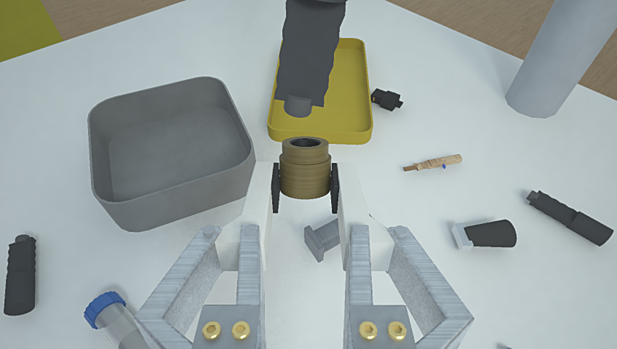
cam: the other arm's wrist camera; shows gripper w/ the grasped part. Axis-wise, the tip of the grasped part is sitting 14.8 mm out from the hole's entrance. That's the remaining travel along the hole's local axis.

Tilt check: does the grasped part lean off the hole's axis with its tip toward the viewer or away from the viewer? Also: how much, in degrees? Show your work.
If it were straight, the grasped part would be seen about 79° from end-on
It's seen about 60° from end-on
Its tail end leans 79 - 60 = 19° toward the viewer, so its tip points away from the viewer
Answer: away, 19°

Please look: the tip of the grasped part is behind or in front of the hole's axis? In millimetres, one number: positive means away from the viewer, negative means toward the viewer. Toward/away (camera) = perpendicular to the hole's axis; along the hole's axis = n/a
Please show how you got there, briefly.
Tip at (297, 110), hole at (305, 142)
Gap along the axis ≈ 14.8 mm
Pushed straight in, it lands at (297, 141)
Its miss has a component of 1.2 px away from the viewer
Scale that way ≈ 0.58 px/mm
Offset = 1.2 / 0.58 = 2.1 mm
Answer: +2.1

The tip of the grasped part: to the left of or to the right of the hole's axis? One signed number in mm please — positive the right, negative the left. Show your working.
Tip at (297, 110), hole at (305, 142)
Gap along the axis ≈ 14.8 mm
Pushed straight in, it lands at (297, 141)
Its miss has a component of 7.9 px to the left
Scale that way ≈ 2.09 px/mm
Offset = 7.9 / 2.09 = 3.8 mm
Answer: -3.8
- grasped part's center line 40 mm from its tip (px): (312, 22)
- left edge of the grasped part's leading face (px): (284, 108)
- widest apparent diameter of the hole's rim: 28 px
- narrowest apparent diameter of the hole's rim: 8 px
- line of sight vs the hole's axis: 74°
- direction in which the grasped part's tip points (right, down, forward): [-0.17, 0.75, 0.64]
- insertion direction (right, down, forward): [-0.01, 0.93, 0.36]
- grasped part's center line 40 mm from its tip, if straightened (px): (296, 16)
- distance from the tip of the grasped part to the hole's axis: 4.4 mm
